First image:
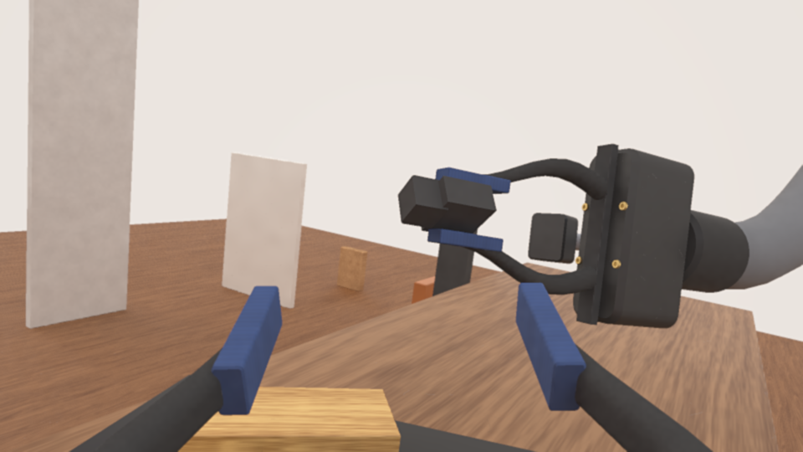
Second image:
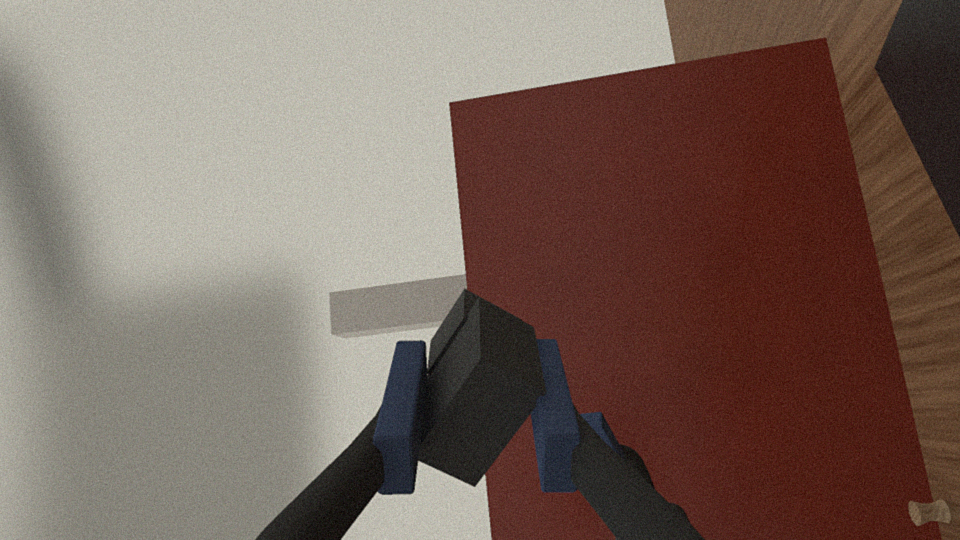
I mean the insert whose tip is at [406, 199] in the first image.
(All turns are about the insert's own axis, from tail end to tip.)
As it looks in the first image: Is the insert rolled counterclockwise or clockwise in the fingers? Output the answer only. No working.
counterclockwise
